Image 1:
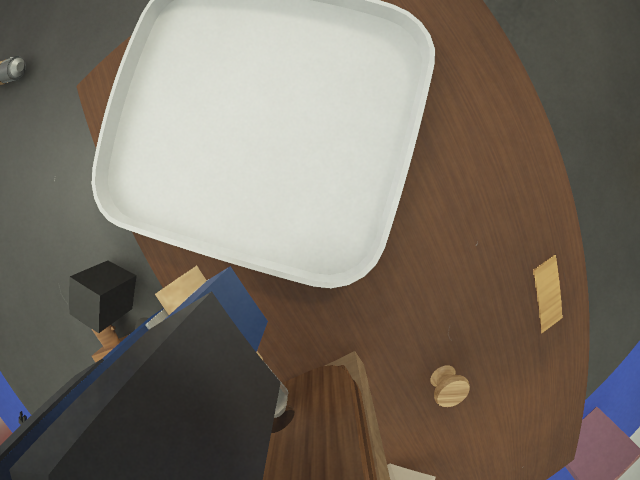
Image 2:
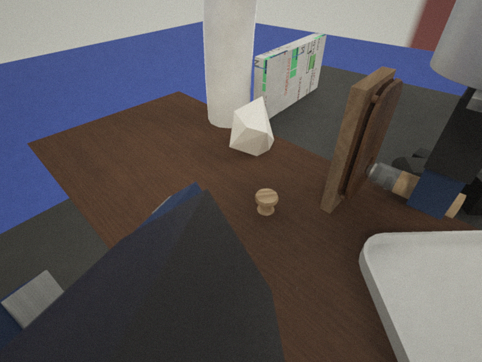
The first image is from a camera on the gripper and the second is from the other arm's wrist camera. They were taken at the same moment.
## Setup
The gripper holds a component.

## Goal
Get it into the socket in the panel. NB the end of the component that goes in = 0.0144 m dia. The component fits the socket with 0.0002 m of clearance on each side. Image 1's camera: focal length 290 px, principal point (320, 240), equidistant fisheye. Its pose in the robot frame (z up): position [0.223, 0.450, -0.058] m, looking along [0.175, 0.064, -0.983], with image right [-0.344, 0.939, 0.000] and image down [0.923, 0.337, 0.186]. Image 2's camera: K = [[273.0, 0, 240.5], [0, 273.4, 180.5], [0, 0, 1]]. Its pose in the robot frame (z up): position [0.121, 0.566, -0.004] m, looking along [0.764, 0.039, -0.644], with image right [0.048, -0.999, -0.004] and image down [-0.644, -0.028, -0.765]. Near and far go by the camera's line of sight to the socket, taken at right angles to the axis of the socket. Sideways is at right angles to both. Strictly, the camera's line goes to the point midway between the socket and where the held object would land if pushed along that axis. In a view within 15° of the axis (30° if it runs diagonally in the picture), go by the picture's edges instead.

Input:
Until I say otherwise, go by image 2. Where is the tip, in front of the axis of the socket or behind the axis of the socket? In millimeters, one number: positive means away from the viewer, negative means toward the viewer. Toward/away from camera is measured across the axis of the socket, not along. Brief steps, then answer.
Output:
Image 2: tip at (367, 169), socket at (369, 165)
Image 1: tip at (278, 411), socket at (278, 418)
Let g be the gap along the axis, d the offset away from image 2's camera, and s the offset downward in image 2
s ≈ 3.7 mm
In image 2 it looks 0.7 mm out along the axis: 0.99 g + 0.17 d = 0.7
In image 1 it looks 2.5 mm out along the axis: 0.84 g + 0.51 d + 0.2 s = 2.5
Solving: g = 0.2 mm, d = 3.2 mm
Final answer: 3.2
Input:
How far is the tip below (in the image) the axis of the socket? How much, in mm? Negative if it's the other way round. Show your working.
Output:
Tip at (367, 169), socket at (369, 165)
Gap along the axis ≈ 0.2 mm
Pushed straight in, it lands at (367, 169)
Its miss has a component of 4.3 px toward the bottom of the picture
Scale that way ≈ 1.19 px/mm
Offset = 4.3 / 1.19 = 3.6 mm
Final answer: 3.6
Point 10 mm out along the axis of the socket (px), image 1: (264, 403)
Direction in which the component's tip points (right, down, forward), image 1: [0.51, 0.84, 0.16]
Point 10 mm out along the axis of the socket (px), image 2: (380, 169)
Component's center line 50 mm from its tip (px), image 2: (430, 195)
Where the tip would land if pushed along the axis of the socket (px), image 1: (278, 411)
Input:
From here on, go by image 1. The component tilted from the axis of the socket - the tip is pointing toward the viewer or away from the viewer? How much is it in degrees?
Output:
0°
